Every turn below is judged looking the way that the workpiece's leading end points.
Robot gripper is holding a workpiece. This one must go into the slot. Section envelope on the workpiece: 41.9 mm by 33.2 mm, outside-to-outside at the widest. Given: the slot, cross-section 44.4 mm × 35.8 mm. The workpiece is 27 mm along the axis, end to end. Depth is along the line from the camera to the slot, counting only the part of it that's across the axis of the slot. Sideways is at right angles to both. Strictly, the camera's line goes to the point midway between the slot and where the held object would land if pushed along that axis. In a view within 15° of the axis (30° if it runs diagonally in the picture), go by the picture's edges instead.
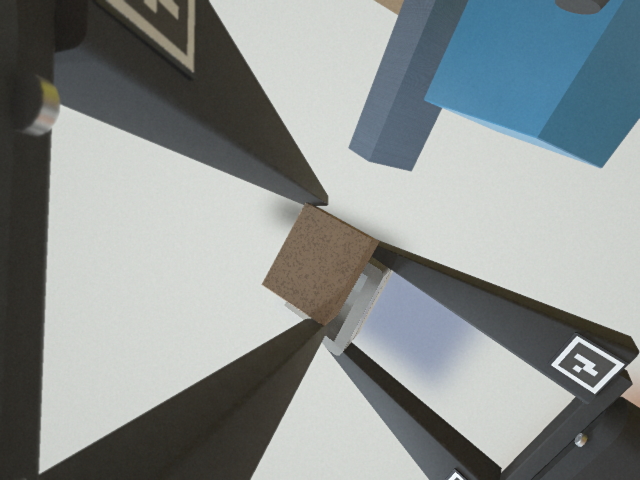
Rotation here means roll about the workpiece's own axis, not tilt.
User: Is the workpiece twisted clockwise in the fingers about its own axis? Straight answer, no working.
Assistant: Yes
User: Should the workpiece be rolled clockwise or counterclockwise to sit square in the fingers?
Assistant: Counterclockwise
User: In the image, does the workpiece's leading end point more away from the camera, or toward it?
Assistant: Away
